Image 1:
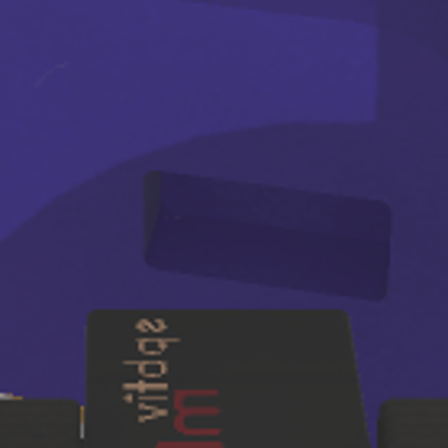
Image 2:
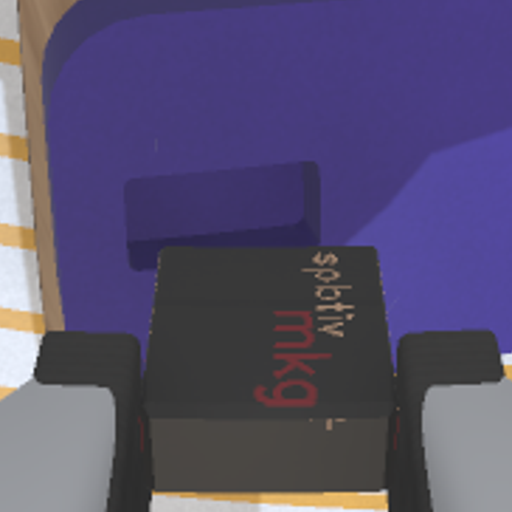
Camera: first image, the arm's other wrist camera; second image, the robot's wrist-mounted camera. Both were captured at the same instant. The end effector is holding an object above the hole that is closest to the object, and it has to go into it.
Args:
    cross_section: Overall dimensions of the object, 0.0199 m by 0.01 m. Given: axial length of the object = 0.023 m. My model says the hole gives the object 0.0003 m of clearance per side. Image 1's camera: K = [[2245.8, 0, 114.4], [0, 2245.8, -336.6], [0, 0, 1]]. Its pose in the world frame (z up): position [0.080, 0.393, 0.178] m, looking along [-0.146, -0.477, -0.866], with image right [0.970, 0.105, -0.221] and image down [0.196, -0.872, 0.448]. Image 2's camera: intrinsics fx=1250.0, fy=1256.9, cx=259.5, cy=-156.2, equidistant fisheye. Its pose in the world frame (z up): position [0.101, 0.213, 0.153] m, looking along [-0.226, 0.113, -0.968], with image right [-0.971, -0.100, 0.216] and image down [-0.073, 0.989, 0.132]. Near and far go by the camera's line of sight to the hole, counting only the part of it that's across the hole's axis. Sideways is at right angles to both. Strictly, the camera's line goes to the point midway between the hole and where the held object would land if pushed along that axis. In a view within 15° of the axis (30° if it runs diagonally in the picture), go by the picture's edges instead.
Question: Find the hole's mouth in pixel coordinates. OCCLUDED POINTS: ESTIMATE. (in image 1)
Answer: (265,235)
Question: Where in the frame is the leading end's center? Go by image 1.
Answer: (216,358)
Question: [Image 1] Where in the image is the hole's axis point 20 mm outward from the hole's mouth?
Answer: (221,414)
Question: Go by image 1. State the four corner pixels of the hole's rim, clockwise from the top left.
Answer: (142,168), (392,202), (387,303), (144,267)
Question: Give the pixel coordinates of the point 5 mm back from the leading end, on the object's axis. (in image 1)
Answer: (219,399)
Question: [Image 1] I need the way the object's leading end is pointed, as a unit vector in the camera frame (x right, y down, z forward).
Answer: [0.00, -0.32, 0.95]
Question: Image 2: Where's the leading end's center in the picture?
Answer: (268,285)
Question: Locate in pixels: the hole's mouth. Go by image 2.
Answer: (224,216)
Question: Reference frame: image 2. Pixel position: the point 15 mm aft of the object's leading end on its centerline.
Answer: (269,390)
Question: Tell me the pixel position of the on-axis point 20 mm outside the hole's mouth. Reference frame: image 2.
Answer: (266,307)
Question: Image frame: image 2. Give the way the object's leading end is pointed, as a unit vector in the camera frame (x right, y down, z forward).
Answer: [0.00, -0.28, 0.96]
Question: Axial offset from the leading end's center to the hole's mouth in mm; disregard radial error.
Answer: 15.0 mm
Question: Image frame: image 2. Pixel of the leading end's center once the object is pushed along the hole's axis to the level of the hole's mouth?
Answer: (236,220)
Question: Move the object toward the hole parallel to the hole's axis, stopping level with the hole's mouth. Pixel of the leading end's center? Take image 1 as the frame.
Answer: (249,228)
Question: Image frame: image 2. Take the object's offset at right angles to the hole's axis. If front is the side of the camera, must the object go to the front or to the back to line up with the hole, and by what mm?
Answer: To the front, 1.0 mm.
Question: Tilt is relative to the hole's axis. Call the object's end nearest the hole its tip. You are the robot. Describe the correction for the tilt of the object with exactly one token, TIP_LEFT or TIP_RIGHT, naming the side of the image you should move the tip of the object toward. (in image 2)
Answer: TIP_LEFT
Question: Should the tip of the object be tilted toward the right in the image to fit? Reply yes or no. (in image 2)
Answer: no
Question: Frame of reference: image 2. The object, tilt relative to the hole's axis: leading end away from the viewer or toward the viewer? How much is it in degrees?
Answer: 3 deg toward
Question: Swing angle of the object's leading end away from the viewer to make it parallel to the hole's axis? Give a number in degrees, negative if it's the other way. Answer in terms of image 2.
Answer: 3
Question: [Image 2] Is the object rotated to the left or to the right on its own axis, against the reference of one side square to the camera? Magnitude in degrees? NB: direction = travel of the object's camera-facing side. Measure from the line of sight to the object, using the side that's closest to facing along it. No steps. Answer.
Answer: 0 deg
